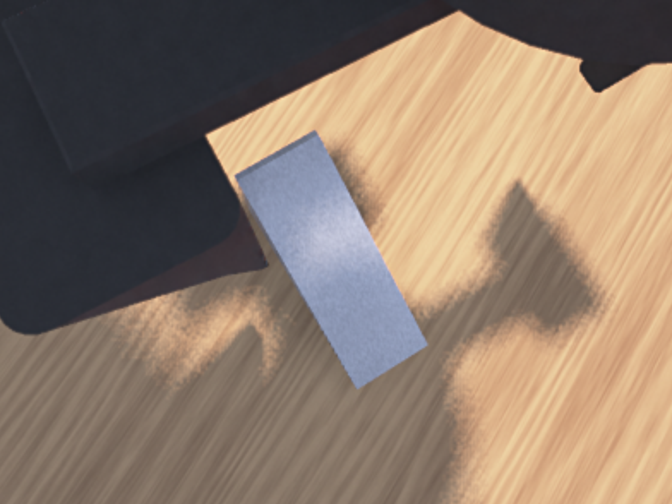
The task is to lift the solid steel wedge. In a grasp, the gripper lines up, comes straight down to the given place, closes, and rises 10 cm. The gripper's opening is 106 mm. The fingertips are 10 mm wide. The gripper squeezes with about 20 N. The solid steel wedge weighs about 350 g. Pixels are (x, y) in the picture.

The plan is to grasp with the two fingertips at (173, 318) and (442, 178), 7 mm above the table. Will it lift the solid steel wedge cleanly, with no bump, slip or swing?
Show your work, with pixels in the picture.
Way in: clear.
The fingers overlap it by 22 mm from their tips.
Width at the pads: 28 mm
Once gripped, the pads press on it head-on.
Weight: about 350 g
Center of mass: (320, 243), 2 mm horizontally from the middle of where it's gripped
The pads can hold that.
Answer: Yes
